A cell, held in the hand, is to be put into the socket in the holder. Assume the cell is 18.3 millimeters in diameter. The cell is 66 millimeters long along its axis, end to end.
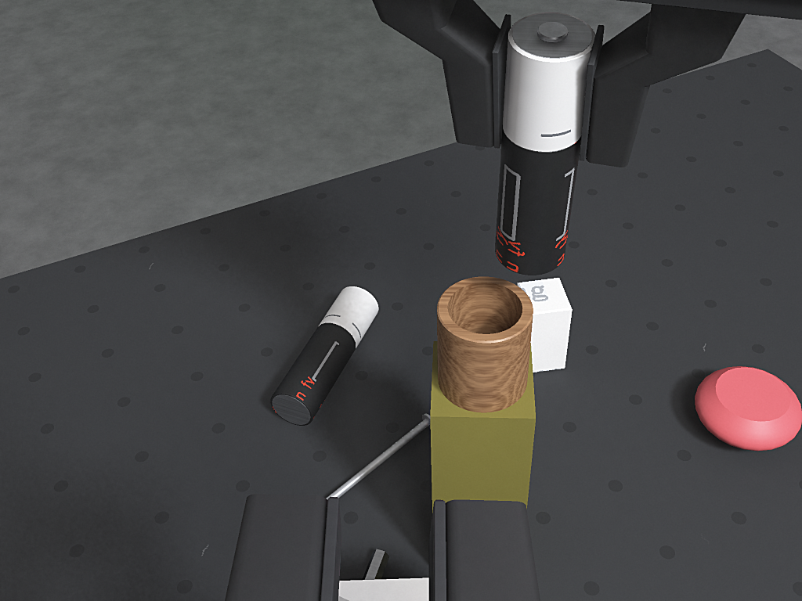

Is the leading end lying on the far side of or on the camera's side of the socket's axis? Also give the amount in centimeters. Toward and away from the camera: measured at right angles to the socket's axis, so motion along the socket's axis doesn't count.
Far side, 0.60 cm

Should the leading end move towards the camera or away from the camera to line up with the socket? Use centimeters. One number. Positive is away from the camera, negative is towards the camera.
-0.60

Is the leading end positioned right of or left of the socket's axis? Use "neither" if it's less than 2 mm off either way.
Right

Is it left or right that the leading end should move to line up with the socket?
Left

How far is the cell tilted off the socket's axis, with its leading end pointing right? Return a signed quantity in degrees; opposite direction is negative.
-1

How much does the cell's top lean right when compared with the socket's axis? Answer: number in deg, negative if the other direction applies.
1

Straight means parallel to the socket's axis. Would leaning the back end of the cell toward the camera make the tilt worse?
Yes
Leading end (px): (529, 250)
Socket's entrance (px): (485, 307)
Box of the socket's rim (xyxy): [447, 282, 522, 333]
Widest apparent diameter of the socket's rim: 75 px
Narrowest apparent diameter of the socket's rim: 51 px
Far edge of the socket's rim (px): (487, 282)
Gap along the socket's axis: 1.57 cm
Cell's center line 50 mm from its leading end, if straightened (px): (542, 81)
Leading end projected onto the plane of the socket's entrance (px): (526, 294)
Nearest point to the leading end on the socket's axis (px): (486, 263)
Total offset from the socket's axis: 1.25 cm
